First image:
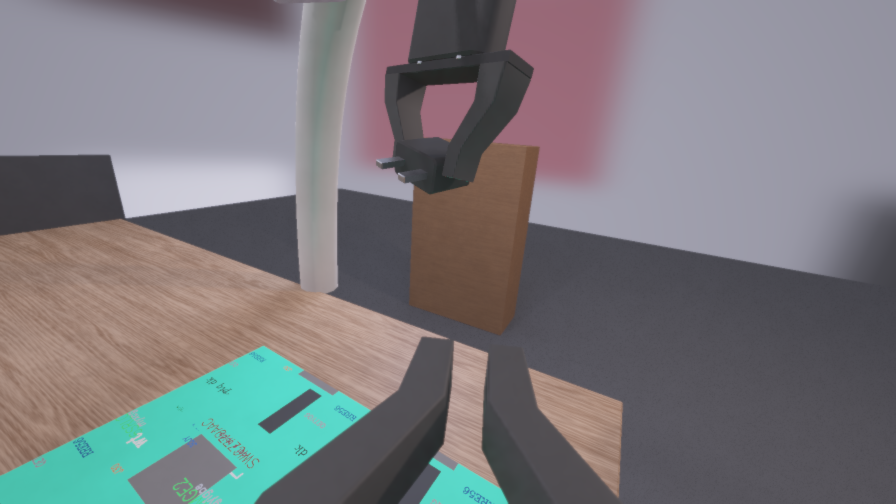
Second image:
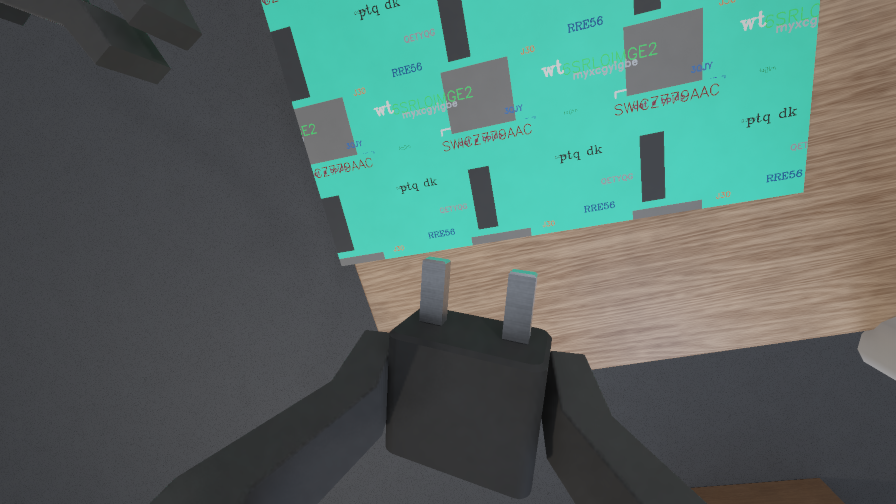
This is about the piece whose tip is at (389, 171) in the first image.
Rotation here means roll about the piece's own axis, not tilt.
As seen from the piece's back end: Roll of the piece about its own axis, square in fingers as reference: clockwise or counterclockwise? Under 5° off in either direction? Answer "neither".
Counterclockwise
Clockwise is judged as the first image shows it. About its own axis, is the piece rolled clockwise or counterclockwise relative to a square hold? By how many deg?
Clockwise, 13.8°
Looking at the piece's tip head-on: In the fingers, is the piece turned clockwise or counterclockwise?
Clockwise
